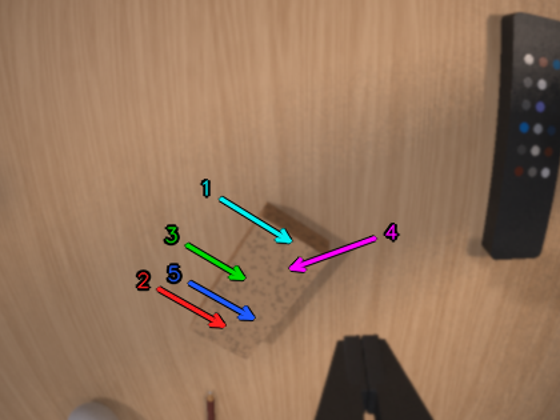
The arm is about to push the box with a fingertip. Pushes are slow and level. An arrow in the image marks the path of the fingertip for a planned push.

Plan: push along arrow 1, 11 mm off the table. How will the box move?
It slides, and turns clockwise by about 30° (seen from above).

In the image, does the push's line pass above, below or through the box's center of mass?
Above it
